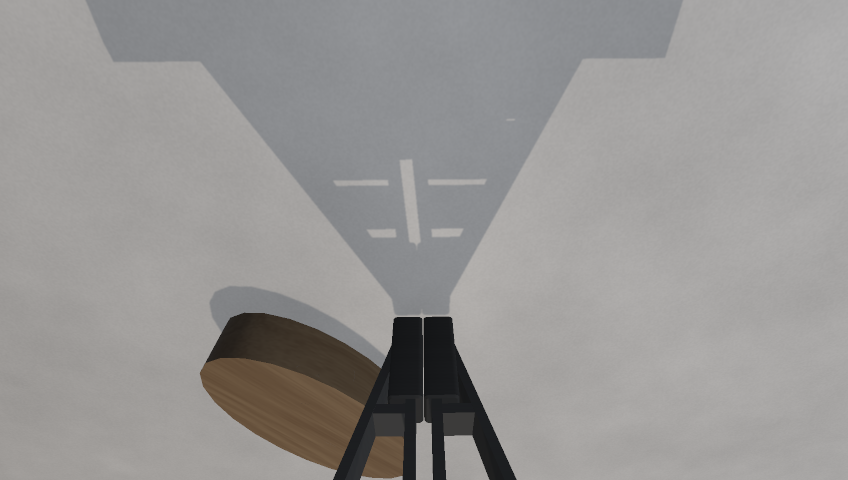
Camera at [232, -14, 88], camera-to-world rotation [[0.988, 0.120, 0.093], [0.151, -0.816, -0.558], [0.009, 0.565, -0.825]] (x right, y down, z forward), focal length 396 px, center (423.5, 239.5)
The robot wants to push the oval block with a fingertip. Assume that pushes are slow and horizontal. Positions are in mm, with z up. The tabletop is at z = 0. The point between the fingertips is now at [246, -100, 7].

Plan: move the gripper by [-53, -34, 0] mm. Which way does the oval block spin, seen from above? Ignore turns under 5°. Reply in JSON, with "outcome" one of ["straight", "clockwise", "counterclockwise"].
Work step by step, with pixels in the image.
The push goes from [423, 329] to [248, 384].
In the image, it goes mostly left.
The center of mass is at [324, 403]. Projected to the push's height, it's at [325, 398].
The push's line passes above the center of mass.
Pushing left, above the center of mass, turns it counterclockwise.
Answer: {"outcome": "counterclockwise"}
